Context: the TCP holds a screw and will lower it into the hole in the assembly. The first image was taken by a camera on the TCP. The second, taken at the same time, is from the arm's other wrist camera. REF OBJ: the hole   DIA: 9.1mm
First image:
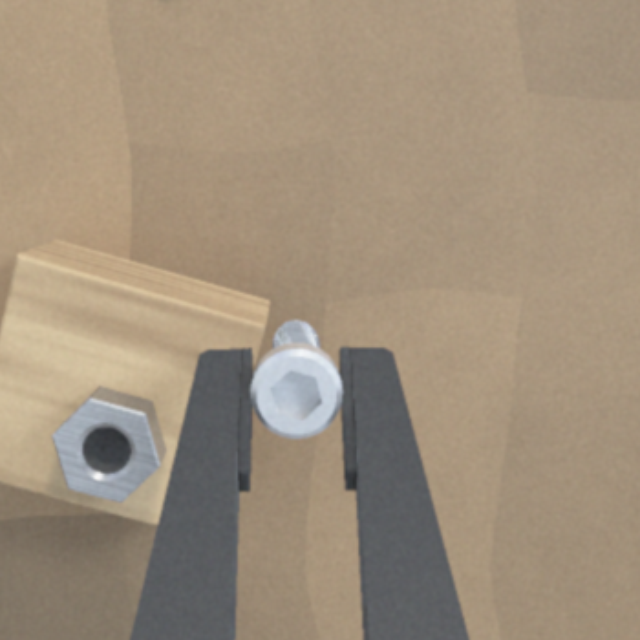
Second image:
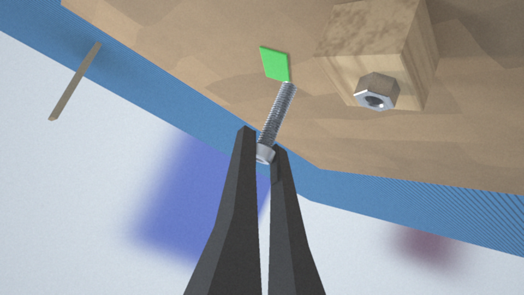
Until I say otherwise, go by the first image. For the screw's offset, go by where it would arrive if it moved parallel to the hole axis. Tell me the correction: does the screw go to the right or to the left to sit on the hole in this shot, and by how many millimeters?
To the left, 35 millimeters
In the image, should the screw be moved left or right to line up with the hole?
Left
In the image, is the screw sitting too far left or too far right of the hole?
Right
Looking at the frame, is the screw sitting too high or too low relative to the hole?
Too high
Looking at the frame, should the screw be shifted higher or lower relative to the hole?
Lower
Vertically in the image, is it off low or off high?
High
